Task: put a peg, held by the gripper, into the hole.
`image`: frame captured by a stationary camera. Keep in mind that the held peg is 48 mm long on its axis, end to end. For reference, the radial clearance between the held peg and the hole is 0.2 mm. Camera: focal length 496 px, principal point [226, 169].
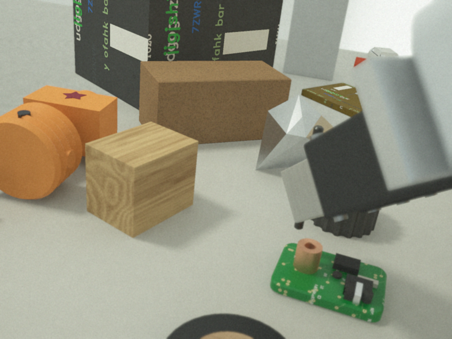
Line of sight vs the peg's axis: 58°
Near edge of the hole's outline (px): [309, 248]

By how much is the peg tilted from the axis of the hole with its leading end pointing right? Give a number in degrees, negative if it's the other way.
0

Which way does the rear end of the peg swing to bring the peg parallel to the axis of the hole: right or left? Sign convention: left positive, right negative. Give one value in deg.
0
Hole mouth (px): [310, 245]
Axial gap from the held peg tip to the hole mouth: 0 mm
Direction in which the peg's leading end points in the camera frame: [-0.11, 0.89, 0.45]
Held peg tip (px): [298, 228]

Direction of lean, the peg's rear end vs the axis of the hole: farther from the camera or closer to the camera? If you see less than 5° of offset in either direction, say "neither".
neither

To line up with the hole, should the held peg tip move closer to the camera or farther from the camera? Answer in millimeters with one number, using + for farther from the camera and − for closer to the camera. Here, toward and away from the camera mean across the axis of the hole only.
-11
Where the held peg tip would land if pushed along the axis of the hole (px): [298, 228]

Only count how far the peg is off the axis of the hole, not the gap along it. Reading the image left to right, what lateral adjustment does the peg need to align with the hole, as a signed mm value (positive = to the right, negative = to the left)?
+6 mm

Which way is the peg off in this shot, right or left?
It's off to the left.
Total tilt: 0°
